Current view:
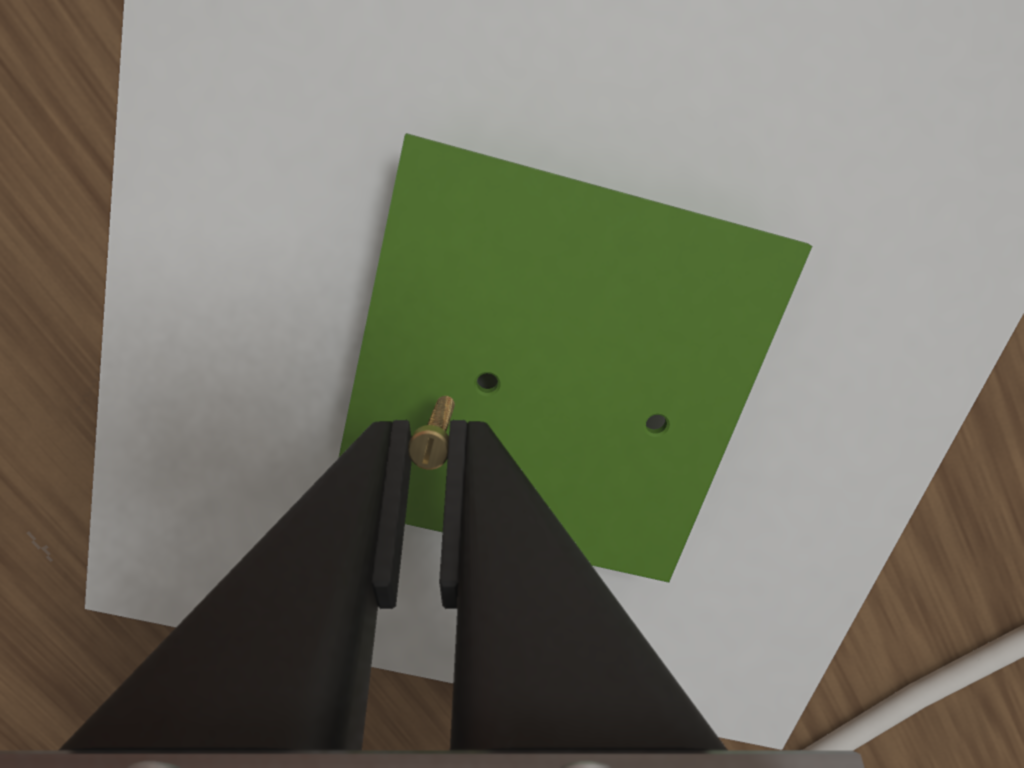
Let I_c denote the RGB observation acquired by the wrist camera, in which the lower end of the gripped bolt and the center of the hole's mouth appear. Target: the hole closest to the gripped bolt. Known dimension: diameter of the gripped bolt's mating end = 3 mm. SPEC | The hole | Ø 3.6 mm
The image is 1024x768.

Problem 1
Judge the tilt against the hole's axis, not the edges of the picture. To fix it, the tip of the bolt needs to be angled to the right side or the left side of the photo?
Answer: It needs to be angled to the left side.
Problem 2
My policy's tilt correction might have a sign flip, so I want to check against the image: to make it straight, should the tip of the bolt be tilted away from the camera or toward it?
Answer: The tip should be tilted toward the camera.
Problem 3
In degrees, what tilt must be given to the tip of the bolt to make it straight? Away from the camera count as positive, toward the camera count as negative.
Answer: -6°
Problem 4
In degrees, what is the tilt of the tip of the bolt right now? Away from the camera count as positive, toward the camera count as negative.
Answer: +6°
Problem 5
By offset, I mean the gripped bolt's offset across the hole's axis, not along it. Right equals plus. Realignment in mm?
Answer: 6.4 mm
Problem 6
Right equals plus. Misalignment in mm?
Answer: -6.4 mm
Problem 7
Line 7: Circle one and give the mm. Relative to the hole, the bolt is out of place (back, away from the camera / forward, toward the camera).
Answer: Back, away from the camera, 1.1 mm
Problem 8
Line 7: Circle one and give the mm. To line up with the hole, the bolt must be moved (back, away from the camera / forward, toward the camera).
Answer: Forward, toward the camera, 1.1 mm
